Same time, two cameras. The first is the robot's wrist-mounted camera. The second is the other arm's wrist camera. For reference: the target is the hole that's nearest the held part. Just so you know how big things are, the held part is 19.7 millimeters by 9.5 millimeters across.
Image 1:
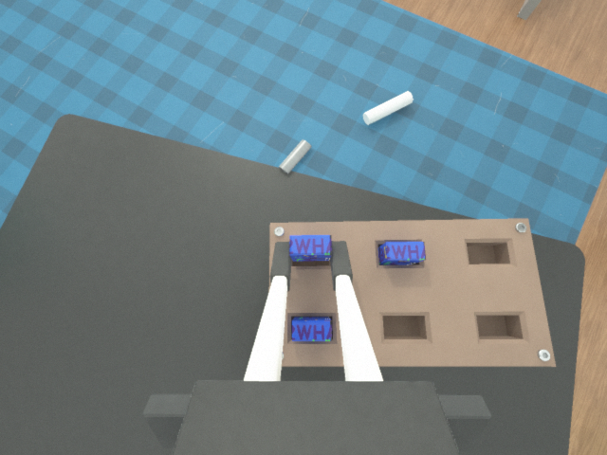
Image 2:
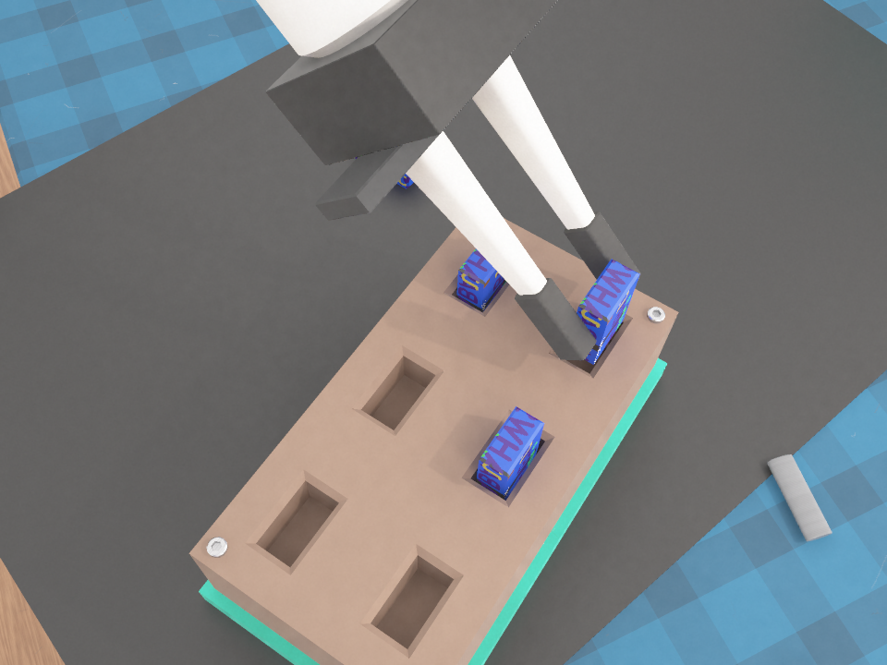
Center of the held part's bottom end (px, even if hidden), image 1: [310, 252]
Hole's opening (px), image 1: [310, 255]
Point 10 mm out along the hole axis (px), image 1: [310, 252]
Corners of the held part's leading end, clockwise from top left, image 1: [294, 246], [326, 245], [327, 259], [294, 259]
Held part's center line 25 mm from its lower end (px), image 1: [310, 245]
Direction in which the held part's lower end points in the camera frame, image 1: [0.04, 0.23, 0.97]
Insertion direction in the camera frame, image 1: [0.04, 0.22, 0.97]
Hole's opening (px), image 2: [591, 335]
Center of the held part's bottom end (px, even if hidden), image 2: [595, 335]
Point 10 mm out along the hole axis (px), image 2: [596, 319]
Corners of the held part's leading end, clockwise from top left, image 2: [598, 309], [619, 320], [591, 362], [570, 350]
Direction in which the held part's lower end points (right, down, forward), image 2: [-0.03, 0.50, 0.87]
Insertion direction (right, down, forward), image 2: [-0.03, 0.50, 0.87]
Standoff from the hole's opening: 1.3 mm
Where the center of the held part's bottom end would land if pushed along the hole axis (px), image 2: [594, 337]
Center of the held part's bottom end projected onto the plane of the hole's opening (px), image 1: [310, 252]

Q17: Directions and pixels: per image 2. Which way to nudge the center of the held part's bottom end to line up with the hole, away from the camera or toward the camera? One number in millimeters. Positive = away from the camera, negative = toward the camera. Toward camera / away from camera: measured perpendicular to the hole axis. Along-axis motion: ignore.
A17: +0.4

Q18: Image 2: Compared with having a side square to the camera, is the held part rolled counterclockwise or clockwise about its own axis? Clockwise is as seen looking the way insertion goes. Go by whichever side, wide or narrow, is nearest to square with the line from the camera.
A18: Clockwise

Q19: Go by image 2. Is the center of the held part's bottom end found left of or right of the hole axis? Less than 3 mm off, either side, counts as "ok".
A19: ok

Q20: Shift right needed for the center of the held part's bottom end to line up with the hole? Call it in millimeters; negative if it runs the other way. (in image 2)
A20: -1.2

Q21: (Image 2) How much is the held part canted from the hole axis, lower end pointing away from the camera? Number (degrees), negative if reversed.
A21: 0

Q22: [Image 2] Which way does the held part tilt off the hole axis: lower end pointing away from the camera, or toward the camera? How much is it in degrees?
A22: 0 degrees

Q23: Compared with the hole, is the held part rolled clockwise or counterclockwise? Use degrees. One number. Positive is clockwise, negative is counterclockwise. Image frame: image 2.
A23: 0

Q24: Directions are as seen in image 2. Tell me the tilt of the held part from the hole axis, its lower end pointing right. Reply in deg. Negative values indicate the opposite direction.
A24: 0
